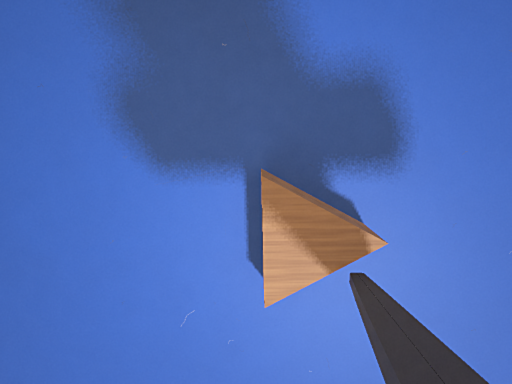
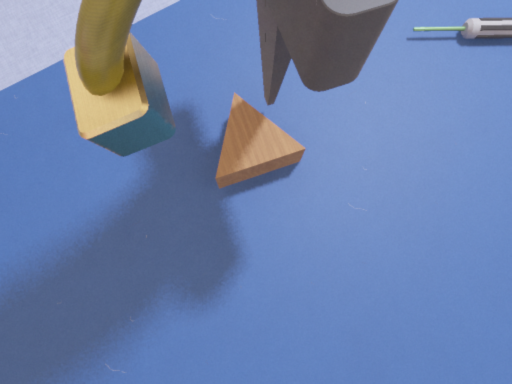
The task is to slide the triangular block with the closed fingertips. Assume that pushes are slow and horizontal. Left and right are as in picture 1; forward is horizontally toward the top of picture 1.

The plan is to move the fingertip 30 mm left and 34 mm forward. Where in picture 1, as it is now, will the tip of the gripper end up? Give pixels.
(307, 221)

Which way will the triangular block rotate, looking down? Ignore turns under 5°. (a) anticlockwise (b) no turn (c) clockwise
a

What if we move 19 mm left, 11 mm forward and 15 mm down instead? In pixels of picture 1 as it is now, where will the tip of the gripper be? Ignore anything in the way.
(318, 248)

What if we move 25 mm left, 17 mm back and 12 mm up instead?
(316, 314)
